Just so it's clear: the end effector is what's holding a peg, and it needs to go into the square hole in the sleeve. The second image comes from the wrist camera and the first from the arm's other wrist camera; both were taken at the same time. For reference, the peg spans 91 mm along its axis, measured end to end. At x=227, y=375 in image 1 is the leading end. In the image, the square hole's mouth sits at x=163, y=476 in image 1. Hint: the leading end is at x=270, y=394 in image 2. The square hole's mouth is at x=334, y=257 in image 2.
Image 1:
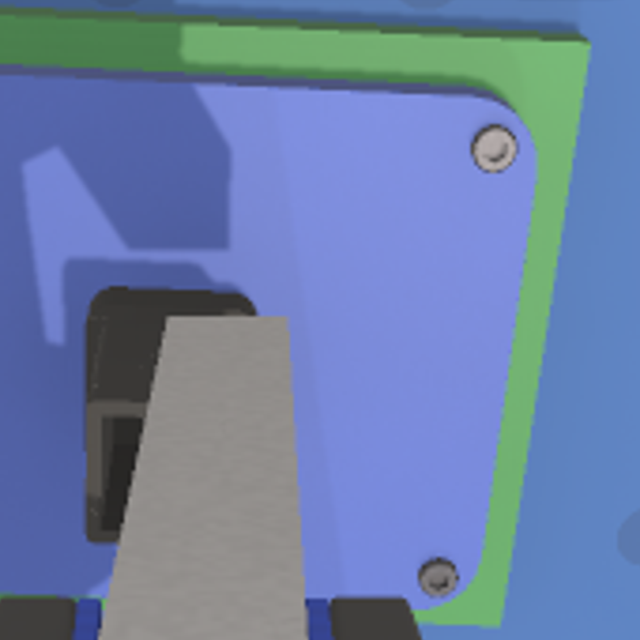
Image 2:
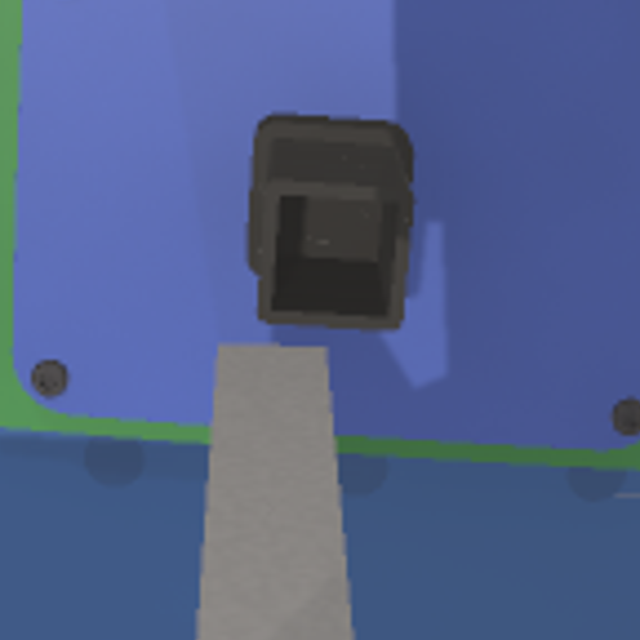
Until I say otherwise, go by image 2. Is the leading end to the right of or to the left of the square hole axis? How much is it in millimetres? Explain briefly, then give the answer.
Leading end at x=270, y=394, square hole at x=334, y=257
Gap along the axis ≈ 7.0 mm
Pushed straight in, it lands at x=271, y=373
Its miss has a component of 66.0 px to the left
Scale that way ≈ 8.83 px/mm
Offset = 66.0 / 8.83 = 7.5 mm
Final answer: 7.5 mm left

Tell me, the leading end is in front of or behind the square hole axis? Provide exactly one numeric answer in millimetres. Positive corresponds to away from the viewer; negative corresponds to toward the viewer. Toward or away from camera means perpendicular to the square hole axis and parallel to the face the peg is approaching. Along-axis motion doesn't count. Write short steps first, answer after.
Image 2: leading end at x=270, y=394, square hole at x=334, y=257
Image 1: leading end at x=227, y=375, square hole at x=163, y=476
Let g be the gap along the axis, d the offset away from image 2's camera, and s the offset to the right in image 2
s ≈ -7.5 mm
In image 2 it looks 14.3 mm out along the axis: 0.26 g + 0.96 d + 0.08 s = 14.3
In image 1 it looks -10.5 mm out along the axis: 0.4 g - 0.91 d + 0.12 s = -10.5
Solving: g = 7.0 mm, d = 13.6 mm
Final answer: 13.6

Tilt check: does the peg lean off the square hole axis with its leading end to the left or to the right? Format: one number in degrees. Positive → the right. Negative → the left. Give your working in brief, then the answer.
Leading end at x=270, y=394
30 mm back along its center line: x=271, y=531
If it were straight, that would be at x=265, y=506
The difference has a component of 5.6 px to the right
At about 10.88 px/mm, that's 5.6 / 10.88 = 0.5 mm
Its tail end leans asin(0.5 / 30) = 1° that way, so its leading end points to the left
Final answer: -1

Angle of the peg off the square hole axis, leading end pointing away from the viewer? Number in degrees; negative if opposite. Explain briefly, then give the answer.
If it were straight, the peg would be seen about 20° from end-on
It's seen about 25° from end-on
Its tail end leans 25 - 20 = 5° away from the viewer, so its leading end points toward the viewer
Final answer: -5

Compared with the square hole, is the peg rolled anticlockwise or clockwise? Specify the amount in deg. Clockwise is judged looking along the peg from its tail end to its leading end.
2 deg anticlockwise
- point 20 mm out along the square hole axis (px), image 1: x=156, y=560
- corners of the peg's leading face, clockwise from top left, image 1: x=167, y=315, x=288, y=317, x=285, y=433, x=168, y=432
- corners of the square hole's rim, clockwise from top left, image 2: x=279, y=194, x=399, y=203, x=389, y=318, x=271, y=310
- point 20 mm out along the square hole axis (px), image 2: x=340, y=309
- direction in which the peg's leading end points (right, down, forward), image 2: [0.01, -0.33, 0.94]
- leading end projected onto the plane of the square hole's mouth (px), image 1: x=227, y=351
